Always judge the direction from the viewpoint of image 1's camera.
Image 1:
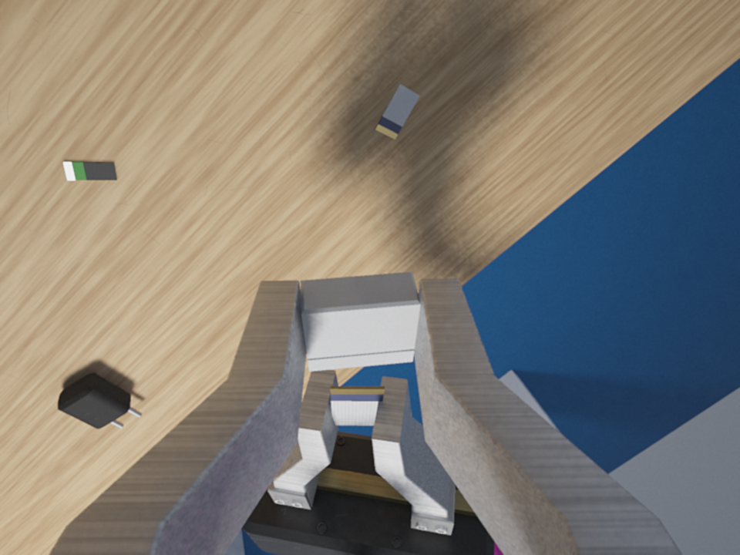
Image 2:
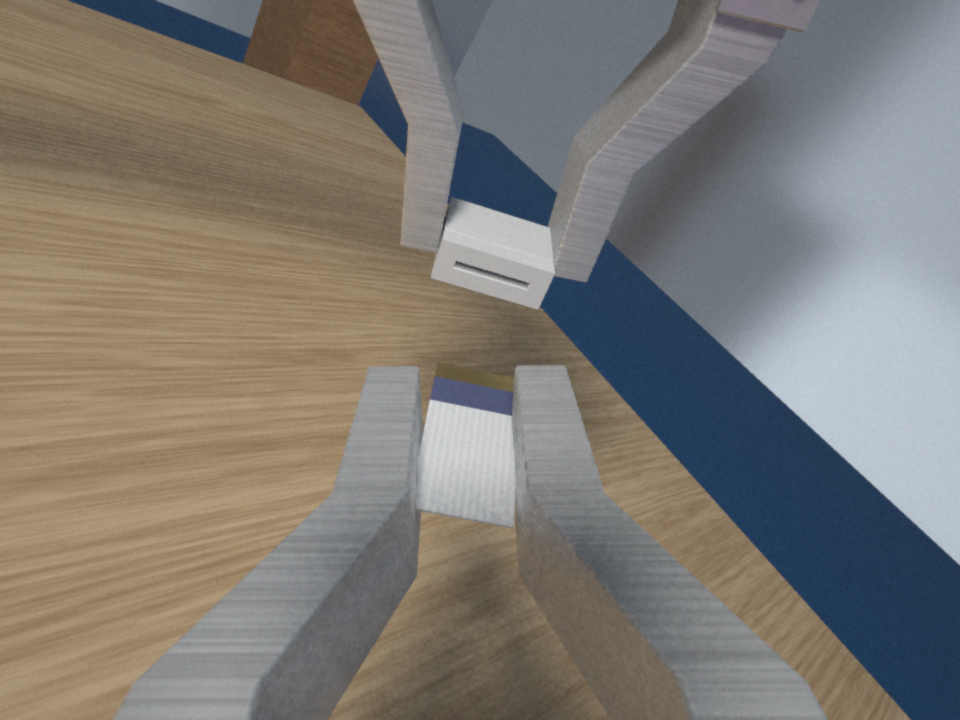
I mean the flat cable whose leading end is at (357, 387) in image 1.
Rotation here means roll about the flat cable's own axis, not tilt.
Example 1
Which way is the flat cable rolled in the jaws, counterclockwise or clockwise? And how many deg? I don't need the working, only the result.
Counterclockwise, 10°

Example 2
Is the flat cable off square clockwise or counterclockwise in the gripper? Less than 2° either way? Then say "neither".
Counterclockwise
